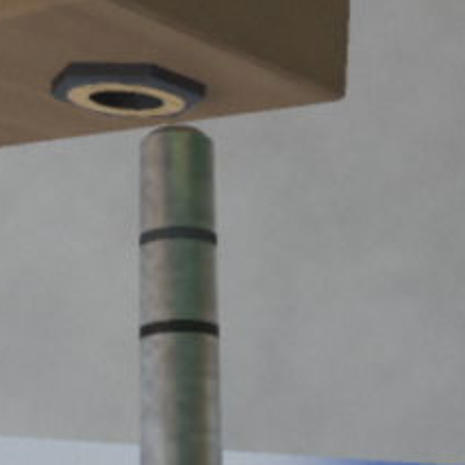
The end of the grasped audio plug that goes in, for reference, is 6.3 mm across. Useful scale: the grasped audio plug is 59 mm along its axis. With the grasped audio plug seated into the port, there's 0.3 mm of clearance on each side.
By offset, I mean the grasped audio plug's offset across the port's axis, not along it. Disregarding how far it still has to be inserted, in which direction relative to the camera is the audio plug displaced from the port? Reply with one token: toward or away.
toward
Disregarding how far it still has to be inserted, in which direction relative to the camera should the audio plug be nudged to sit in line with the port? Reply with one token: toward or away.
away
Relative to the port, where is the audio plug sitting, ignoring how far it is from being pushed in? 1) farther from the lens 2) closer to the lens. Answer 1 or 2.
2
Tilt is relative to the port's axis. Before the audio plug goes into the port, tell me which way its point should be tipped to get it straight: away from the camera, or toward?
Toward
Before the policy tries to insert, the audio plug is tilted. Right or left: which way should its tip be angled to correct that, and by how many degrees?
Right, 4.4 degrees
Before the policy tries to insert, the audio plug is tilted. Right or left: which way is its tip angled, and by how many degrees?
Left, 4.4 degrees
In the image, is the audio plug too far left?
No
